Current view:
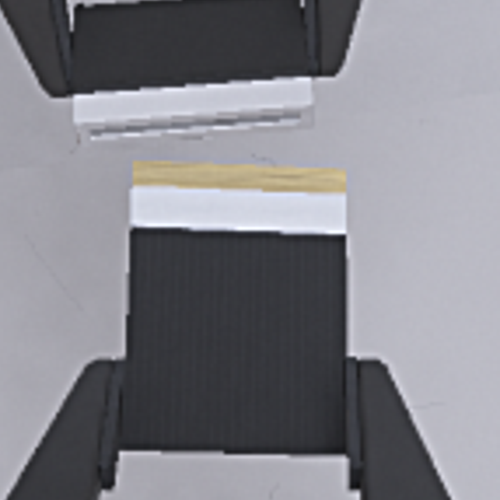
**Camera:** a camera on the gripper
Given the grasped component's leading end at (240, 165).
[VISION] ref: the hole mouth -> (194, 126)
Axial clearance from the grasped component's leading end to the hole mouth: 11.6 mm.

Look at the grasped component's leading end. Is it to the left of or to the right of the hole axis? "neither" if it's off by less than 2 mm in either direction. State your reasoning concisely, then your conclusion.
Leading end at (240, 165), hole at (194, 126)
Gap along the axis ≈ 11.6 mm
Pushed straight in, it lands at (235, 100)
Its miss has a component of 42.1 px right
Scale that way ≈ 6.89 px/mm
Offset = 42.1 / 6.89 = 6.1 mm
Answer: Right
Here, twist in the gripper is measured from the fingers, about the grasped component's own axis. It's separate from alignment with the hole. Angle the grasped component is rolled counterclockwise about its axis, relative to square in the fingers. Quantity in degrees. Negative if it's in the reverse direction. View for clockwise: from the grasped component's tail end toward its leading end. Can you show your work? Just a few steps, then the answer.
Across its leading end, its midline runs from (138, 161) to (341, 169)
Square in the fingers, that would run from (139, 166) to (341, 164)
So it's rolled about 6° clockwise
Answer: -6
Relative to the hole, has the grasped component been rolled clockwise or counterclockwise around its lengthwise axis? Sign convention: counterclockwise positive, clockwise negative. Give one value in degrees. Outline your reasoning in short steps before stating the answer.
Across its leading end, its midline runs from (138, 161) to (341, 169)
Matched to the hole, that would run from (139, 166) to (341, 164)
So it's rolled about 6° clockwise
Answer: -6
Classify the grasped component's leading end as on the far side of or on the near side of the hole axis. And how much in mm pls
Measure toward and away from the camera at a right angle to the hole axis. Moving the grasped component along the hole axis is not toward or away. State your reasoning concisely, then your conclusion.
Leading end at (240, 165), hole at (194, 126)
Gap along the axis ≈ 11.6 mm
Pushed straight in, it lands at (235, 100)
Its miss has a component of 23.5 px to the near side
Scale that way ≈ 4.6 px/mm
Offset = 23.5 / 4.6 = 5.1 mm
Answer: Near side, 5.1 mm
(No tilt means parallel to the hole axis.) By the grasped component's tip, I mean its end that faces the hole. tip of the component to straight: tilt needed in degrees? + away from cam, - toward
+9°
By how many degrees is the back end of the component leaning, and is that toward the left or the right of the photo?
4°, toward the left.
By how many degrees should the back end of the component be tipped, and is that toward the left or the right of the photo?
4°, toward the right.
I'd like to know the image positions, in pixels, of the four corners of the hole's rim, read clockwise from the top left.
(90, 130), (298, 114), (298, 121), (91, 137)
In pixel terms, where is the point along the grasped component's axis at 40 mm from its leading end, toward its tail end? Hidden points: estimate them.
(235, 440)
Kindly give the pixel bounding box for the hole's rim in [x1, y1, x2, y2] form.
[90, 114, 298, 137]
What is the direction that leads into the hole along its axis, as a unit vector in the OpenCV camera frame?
[-0.07, -0.90, 0.44]
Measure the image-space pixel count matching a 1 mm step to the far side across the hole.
4.5
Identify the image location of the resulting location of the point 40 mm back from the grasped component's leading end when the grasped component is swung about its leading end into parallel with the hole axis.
(258, 421)
